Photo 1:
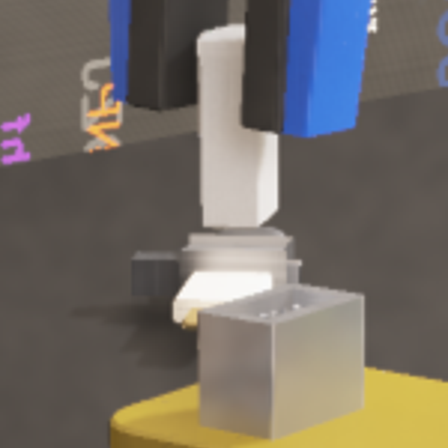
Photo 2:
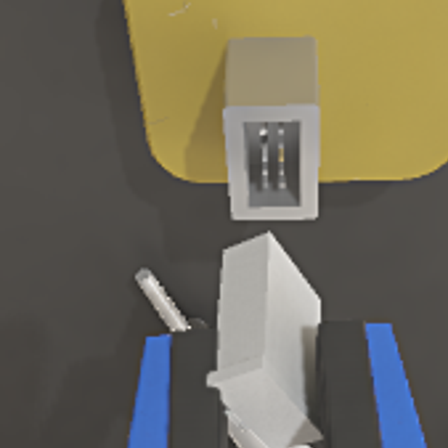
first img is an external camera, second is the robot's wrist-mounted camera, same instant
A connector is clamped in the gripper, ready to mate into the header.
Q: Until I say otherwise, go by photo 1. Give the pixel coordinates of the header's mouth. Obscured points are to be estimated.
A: [281, 303]
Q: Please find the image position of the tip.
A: [240, 218]
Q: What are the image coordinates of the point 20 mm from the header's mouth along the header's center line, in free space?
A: [280, 159]
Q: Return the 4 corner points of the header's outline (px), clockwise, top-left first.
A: [222, 310], [293, 288], [339, 296], [269, 318]
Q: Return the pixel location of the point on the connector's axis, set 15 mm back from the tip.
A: [239, 107]
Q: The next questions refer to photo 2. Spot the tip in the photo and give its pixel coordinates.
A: [273, 274]
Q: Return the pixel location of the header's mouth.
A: [273, 166]
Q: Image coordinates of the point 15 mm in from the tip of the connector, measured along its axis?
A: [270, 353]
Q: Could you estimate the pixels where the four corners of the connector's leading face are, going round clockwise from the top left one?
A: [223, 248], [269, 230], [320, 298], [276, 313]
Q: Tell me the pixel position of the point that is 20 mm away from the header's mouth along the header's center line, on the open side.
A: [272, 266]
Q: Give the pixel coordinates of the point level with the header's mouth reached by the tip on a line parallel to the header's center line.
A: [273, 210]
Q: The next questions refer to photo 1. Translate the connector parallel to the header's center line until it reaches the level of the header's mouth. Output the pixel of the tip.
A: [241, 315]
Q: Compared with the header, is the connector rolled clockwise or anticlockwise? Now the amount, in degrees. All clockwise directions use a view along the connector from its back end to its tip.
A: 28 degrees anticlockwise
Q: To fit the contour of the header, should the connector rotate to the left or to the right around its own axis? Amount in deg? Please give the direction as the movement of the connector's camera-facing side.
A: 28 degrees left
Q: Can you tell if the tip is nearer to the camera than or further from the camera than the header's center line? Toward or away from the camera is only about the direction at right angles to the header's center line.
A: Nearer
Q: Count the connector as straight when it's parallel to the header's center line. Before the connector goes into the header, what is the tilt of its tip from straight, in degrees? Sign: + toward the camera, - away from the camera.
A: +2°
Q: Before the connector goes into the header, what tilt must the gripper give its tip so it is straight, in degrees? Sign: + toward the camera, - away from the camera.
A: -2°
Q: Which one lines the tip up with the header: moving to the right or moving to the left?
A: Right
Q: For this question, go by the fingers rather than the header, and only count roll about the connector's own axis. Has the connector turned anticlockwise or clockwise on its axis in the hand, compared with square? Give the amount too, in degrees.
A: 27 degrees anticlockwise
